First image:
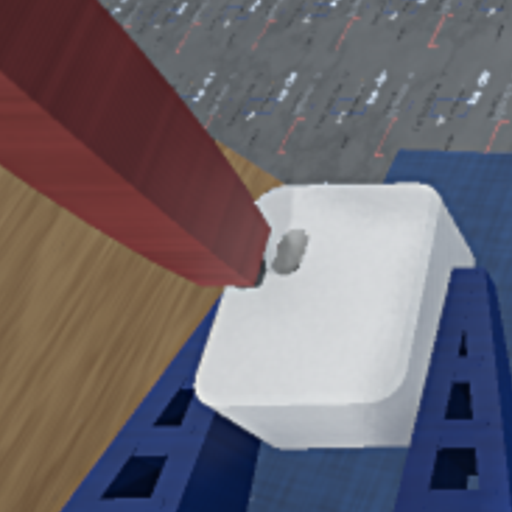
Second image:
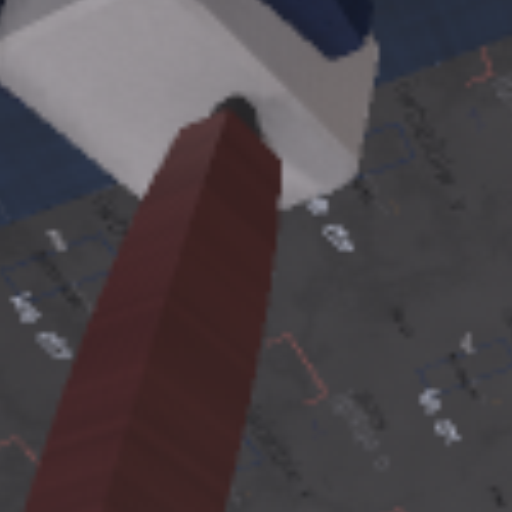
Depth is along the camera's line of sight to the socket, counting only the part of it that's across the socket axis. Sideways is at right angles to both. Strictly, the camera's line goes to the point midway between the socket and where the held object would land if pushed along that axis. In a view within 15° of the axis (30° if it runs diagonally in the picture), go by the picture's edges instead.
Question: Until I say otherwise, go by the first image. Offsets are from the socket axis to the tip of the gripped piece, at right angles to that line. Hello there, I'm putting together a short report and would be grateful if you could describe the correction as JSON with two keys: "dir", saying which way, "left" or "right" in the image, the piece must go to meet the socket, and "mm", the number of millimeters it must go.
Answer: {"dir": "right", "mm": 4}
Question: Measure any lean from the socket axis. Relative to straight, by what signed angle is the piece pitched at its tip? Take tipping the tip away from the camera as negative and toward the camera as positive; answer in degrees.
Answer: -1.5°
